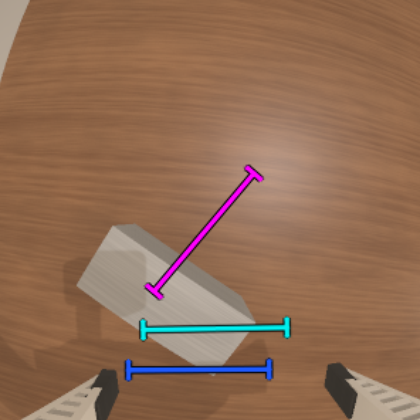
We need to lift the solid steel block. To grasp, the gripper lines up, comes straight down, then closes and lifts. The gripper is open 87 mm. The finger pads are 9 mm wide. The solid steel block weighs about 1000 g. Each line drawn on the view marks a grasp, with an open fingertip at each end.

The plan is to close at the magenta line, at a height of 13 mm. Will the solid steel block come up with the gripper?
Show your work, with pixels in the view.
Open fingertips: (154, 291) and (253, 173)
Way in: a finger hits the solid steel block at (132, 303).
Answer: No
